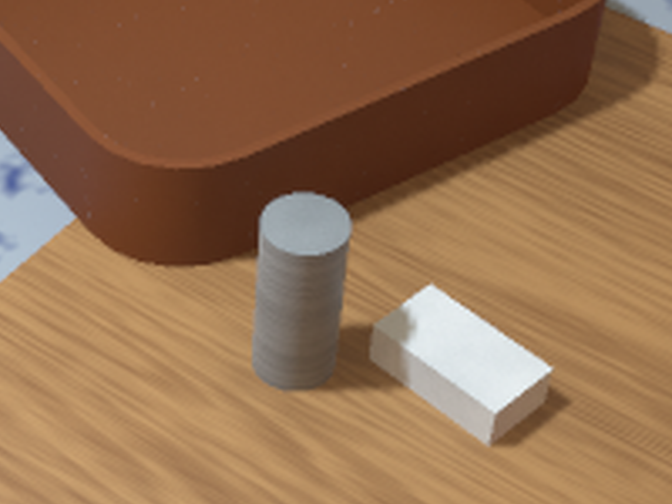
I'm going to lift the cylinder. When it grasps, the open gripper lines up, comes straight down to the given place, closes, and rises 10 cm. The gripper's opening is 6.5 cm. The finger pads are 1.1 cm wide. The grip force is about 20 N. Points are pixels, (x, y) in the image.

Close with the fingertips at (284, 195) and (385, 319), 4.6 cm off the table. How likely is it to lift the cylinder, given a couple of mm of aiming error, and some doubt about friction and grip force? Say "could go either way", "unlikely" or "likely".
could go either way
